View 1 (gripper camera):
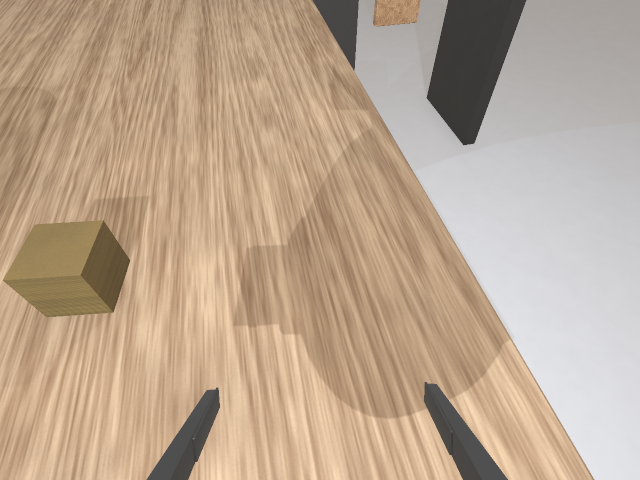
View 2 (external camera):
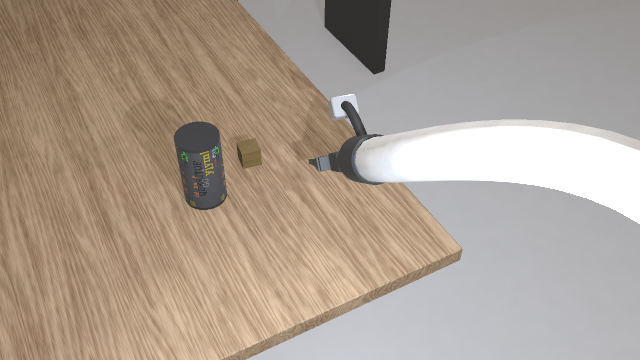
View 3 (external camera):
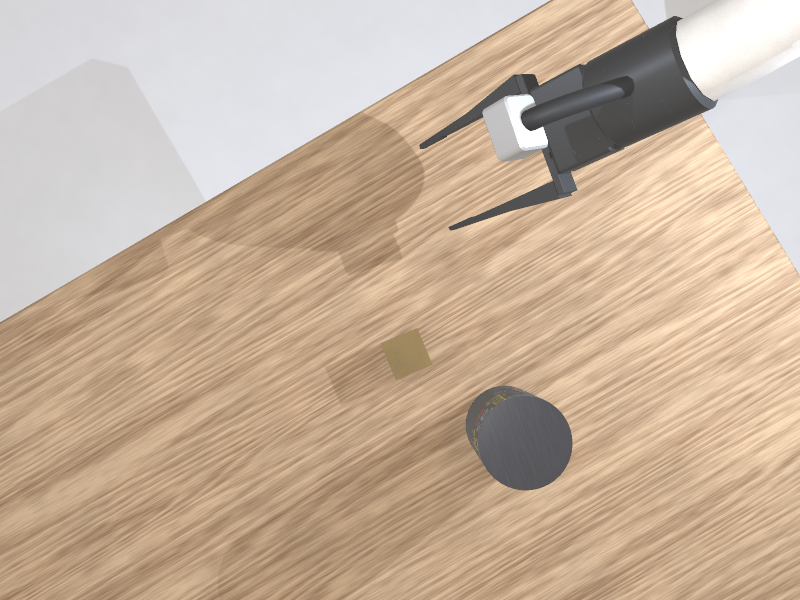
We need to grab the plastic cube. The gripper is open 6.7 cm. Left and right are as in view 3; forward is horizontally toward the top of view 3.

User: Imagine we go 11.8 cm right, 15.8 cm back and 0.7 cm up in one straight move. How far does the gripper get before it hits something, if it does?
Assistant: All the way
